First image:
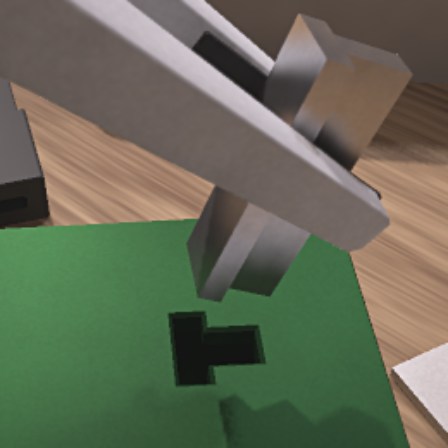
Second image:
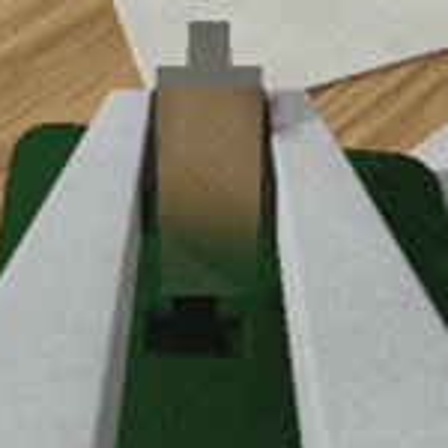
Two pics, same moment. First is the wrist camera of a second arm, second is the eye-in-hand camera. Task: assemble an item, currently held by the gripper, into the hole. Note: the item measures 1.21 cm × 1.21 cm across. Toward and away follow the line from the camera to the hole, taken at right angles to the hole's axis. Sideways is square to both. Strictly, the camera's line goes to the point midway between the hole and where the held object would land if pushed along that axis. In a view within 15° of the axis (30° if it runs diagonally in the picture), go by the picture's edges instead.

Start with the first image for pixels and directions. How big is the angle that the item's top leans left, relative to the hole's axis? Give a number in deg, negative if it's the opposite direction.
-16.9
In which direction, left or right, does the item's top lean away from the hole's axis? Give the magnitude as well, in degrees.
16.9° right
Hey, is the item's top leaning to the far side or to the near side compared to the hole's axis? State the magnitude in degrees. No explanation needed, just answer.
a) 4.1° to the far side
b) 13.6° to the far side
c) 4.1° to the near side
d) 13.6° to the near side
b
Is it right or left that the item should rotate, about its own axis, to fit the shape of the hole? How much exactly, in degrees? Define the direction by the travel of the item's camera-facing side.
0.0°
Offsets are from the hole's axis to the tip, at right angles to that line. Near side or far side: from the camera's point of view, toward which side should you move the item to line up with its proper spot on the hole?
Near side
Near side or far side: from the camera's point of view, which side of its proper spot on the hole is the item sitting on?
Far side
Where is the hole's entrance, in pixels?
(216, 346)
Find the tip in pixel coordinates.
(229, 277)
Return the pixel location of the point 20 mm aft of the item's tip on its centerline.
(295, 161)
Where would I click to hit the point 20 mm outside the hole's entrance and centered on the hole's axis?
(230, 265)
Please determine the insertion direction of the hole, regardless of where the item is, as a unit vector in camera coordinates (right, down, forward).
[0.04, 0.56, 0.83]
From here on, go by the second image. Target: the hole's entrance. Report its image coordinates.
(197, 301)
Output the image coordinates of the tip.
(209, 257)
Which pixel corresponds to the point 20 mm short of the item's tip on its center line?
(209, 146)
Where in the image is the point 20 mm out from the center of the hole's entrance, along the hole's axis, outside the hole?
(218, 251)
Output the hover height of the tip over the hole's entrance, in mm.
16.5
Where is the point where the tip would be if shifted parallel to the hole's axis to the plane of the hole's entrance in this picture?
(192, 298)
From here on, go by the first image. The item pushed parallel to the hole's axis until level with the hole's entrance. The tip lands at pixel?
(218, 342)
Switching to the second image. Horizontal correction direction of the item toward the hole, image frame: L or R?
R
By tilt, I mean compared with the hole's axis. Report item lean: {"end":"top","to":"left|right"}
{"end":"top","to":"left"}
